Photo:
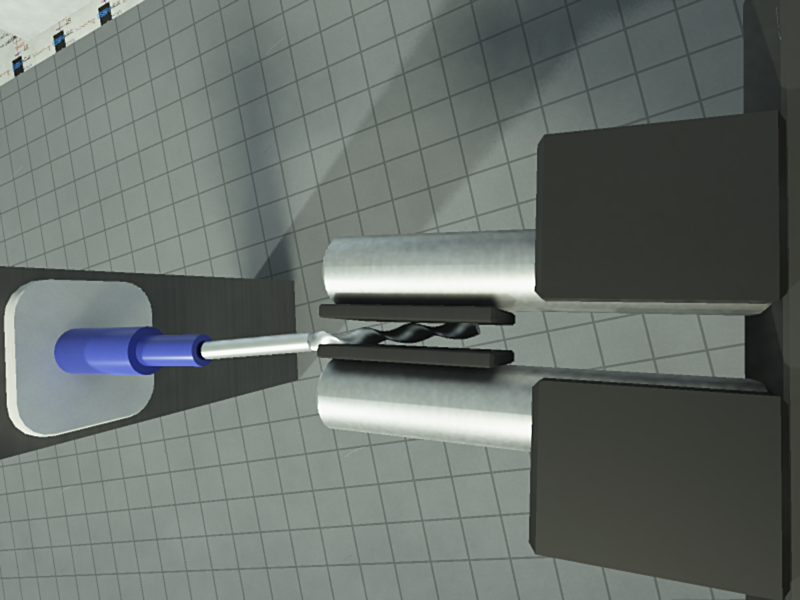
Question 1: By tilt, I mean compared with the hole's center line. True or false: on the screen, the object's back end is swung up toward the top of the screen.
True

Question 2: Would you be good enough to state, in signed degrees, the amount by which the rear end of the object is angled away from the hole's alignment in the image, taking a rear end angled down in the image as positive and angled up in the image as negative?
-3.5°

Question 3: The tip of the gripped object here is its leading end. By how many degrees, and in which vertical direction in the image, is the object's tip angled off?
3.5° down
